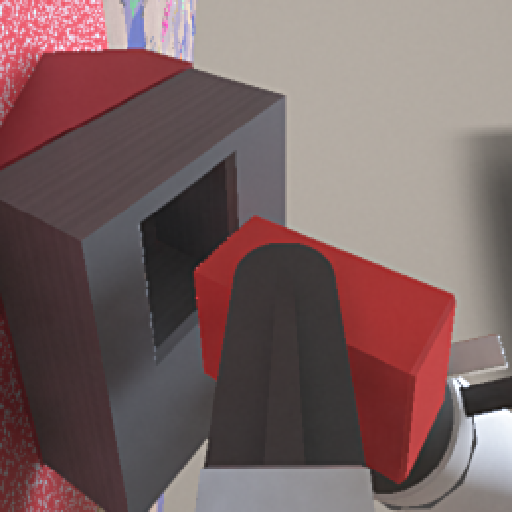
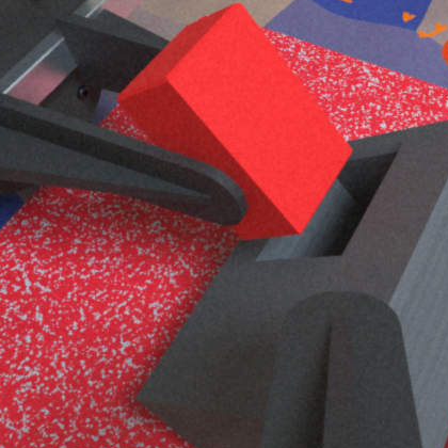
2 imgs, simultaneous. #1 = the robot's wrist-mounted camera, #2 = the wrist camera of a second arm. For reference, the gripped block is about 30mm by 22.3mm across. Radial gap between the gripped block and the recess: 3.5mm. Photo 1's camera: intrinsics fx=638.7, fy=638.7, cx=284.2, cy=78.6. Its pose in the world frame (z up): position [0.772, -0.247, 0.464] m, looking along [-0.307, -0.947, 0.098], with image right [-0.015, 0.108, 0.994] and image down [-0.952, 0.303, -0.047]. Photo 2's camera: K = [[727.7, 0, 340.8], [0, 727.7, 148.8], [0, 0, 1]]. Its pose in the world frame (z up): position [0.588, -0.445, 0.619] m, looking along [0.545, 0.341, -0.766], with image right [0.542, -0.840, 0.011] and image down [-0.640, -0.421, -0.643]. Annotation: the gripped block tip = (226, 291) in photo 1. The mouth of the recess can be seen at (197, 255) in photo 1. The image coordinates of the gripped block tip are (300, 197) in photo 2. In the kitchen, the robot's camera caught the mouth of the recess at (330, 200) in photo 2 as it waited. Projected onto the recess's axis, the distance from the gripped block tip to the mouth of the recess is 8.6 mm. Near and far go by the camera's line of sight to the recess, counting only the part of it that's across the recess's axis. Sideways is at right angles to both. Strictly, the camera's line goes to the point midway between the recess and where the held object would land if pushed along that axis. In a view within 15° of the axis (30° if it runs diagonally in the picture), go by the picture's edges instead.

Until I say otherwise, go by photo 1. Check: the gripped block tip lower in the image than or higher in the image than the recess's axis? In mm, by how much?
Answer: Lower, 4.4 mm

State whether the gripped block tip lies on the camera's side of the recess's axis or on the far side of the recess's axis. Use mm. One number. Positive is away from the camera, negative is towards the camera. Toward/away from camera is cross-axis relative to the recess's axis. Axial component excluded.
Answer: 4.8

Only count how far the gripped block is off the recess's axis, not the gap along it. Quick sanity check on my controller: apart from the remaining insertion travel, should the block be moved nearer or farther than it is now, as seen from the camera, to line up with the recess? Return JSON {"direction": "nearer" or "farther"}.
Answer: {"direction": "nearer"}

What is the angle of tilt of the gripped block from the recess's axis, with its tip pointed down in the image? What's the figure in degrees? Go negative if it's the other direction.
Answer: 1

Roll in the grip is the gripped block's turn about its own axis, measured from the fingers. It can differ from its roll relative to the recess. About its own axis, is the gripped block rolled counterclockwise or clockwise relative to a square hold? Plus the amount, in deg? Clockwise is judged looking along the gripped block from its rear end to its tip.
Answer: 0°
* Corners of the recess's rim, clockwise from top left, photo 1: (146, 226), (231, 160), (236, 278), (161, 354)
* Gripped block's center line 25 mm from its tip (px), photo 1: (318, 335)
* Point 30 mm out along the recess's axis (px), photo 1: (306, 306)
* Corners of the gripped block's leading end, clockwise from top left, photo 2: (299, 165), (350, 155), (301, 234), (248, 239)
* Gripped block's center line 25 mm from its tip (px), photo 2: (242, 127)
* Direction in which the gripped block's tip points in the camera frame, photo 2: [0.55, 0.72, 0.42]
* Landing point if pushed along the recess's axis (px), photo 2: (318, 218)
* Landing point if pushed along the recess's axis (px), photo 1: (197, 277)

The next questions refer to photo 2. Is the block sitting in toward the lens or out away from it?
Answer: in

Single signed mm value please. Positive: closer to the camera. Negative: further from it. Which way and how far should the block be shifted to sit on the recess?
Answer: -3.6
